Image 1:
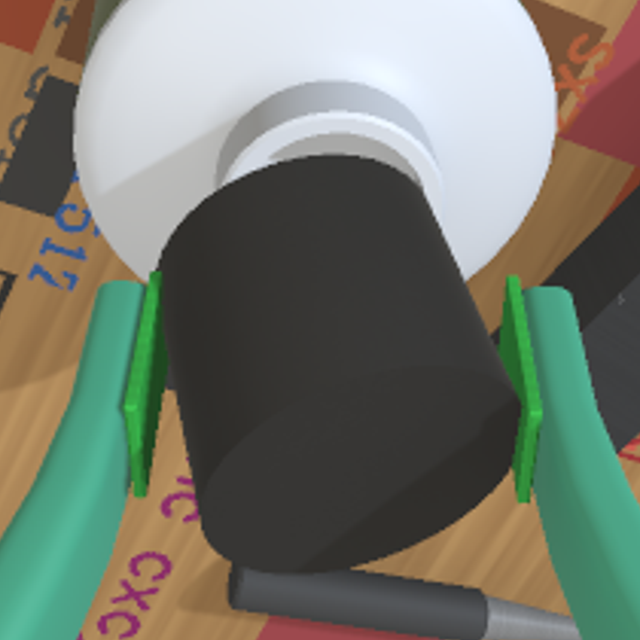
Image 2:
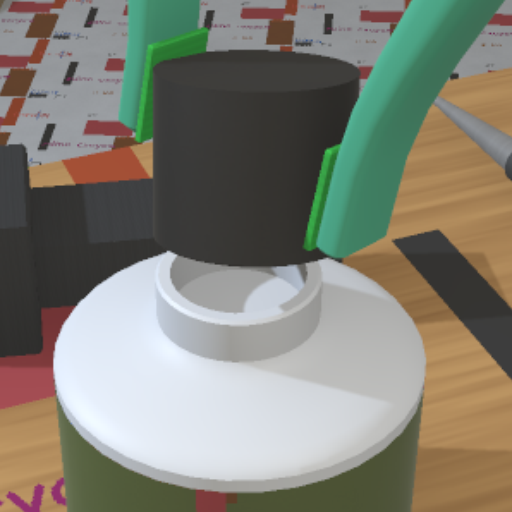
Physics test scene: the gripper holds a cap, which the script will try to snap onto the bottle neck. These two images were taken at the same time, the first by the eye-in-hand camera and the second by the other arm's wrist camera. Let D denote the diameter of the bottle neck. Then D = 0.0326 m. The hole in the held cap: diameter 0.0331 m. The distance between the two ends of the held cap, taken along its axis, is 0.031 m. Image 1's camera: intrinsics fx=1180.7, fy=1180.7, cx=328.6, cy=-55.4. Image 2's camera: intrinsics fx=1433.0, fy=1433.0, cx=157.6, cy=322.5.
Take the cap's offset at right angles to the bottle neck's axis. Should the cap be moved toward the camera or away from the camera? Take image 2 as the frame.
away from the camera
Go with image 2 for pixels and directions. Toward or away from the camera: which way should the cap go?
Away from the camera
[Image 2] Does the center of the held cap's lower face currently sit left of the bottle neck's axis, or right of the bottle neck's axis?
right
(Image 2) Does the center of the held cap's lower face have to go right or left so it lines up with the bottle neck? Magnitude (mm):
left, 2.5 mm
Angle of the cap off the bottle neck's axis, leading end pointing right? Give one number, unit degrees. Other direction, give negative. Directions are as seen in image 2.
-1
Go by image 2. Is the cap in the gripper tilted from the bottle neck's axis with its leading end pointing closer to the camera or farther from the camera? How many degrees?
closer, 16 deg
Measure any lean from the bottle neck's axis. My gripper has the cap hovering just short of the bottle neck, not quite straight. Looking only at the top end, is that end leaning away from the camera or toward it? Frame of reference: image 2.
Away from the camera.
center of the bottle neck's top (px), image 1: (332, 215)
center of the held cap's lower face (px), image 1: (297, 258)
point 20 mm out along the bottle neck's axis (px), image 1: (348, 309)
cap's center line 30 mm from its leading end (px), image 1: (365, 468)
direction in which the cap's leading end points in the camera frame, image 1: [-0.27, -0.56, 0.79]
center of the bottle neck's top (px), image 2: (238, 271)
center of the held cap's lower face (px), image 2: (251, 235)
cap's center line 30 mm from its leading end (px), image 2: (255, 74)
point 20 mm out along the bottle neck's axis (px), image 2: (238, 184)
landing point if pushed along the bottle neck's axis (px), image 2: (251, 289)
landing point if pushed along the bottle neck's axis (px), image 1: (290, 201)
